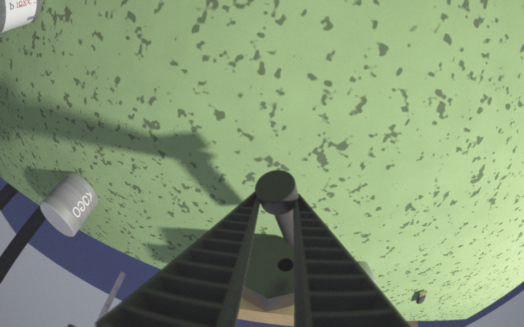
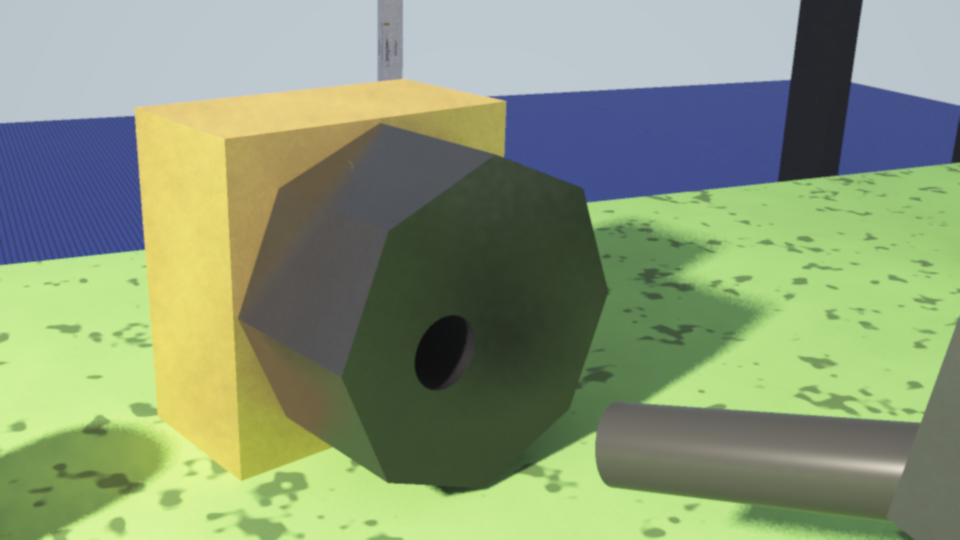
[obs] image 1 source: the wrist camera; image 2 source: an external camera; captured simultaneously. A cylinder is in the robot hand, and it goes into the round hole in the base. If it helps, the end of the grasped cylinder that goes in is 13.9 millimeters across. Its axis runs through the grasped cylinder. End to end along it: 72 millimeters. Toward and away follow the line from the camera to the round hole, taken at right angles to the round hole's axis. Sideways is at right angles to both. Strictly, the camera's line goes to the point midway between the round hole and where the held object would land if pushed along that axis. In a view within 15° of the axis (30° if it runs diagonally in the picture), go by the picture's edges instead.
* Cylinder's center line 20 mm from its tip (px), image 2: (733, 455)
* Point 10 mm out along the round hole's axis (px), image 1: (286, 259)
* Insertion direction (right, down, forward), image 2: [-0.67, -0.26, 0.69]
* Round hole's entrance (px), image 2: (445, 353)
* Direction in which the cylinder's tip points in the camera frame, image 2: [-0.81, 0.01, 0.59]

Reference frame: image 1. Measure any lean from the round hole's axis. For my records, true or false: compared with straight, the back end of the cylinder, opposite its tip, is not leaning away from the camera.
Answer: True

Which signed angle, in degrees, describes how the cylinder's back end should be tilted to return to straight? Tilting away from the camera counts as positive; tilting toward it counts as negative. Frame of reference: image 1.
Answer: +14°
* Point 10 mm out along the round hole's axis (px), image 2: (480, 370)
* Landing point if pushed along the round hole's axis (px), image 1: (287, 264)
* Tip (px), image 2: (616, 444)

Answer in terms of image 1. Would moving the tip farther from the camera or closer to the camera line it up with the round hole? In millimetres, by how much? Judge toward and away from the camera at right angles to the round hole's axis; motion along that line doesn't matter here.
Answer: 0.5 mm closer
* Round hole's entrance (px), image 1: (285, 264)
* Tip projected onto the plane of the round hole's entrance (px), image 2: (438, 356)
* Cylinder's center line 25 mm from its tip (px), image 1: (287, 223)
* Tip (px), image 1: (292, 237)
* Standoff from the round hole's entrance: 44.7 mm

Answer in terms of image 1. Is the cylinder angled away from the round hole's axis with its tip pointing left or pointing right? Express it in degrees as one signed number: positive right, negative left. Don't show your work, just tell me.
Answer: 12

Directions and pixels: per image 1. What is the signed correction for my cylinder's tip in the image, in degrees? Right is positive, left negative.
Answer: -12°

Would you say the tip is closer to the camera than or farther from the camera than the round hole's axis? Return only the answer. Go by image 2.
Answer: Closer

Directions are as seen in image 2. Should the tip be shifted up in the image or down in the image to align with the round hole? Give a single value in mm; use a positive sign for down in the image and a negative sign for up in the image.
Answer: -1.2

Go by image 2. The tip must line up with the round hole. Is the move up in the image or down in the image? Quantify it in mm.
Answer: 1.2 mm up

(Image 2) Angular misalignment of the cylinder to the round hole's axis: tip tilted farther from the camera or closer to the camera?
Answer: Closer
